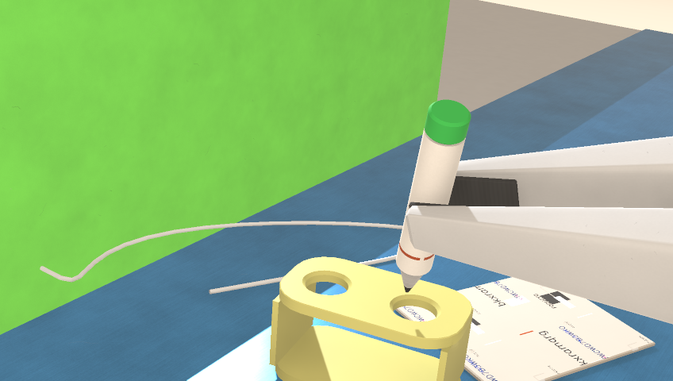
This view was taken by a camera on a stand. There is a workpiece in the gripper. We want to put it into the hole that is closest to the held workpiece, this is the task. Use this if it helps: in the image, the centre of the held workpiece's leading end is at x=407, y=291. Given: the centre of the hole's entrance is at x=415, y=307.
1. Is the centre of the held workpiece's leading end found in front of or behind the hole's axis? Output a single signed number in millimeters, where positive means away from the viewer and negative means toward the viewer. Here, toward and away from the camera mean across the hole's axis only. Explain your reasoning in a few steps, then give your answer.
Leading end at x=407, y=291, hole at x=415, y=307
Gap along the axis ≈ 8.8 mm
Pushed straight in, it lands at x=404, y=308
Its miss has a component of 2.6 px toward the viewer
Scale that way ≈ 1.14 px/mm
Offset = 2.6 / 1.14 = 2.3 mm
Answer: -2.3
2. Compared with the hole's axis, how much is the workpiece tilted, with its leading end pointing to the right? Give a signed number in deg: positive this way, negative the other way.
-4
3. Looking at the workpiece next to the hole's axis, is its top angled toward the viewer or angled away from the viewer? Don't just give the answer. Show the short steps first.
If it were straight, the workpiece would be seen about 61° from end-on
It's seen about 41° from end-on
Its top leans 61 - 41 = 20° toward the viewer, so its leading end points away from the viewer
Answer: toward
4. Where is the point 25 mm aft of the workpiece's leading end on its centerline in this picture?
x=416, y=252
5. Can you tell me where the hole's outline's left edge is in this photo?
x=393, y=304
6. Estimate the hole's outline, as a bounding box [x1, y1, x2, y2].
[392, 296, 437, 319]
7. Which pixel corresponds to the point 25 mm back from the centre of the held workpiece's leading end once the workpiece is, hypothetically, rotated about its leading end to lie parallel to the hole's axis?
x=413, y=240
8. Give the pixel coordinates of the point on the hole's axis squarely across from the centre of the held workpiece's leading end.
x=417, y=290
